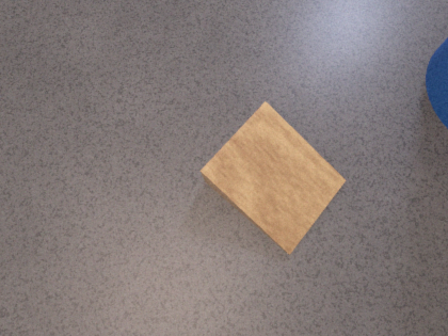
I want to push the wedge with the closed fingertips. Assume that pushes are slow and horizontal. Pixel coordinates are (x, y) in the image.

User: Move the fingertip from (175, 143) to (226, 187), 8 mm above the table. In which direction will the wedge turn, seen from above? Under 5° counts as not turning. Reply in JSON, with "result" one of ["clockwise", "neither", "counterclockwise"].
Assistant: {"result": "counterclockwise"}
